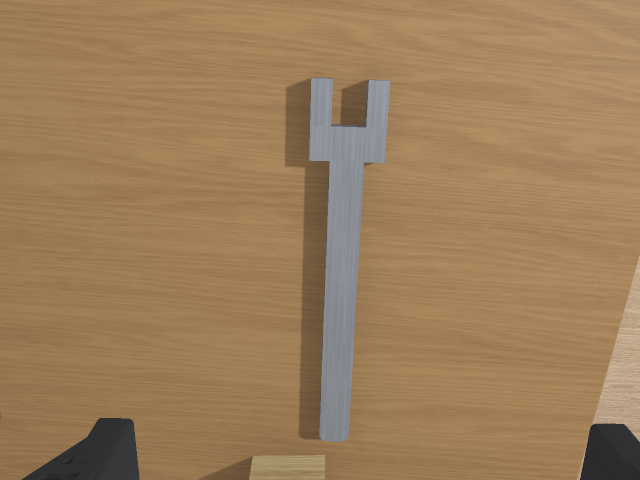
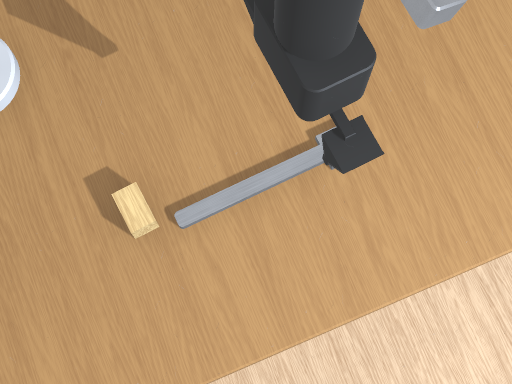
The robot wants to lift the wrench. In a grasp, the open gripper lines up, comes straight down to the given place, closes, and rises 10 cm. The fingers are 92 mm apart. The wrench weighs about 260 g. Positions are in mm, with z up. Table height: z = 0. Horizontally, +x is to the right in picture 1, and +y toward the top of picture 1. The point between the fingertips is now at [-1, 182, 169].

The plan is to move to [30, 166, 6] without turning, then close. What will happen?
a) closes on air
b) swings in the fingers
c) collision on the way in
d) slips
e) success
e

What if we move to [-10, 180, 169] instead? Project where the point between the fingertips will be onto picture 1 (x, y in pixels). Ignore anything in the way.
[317, 457]
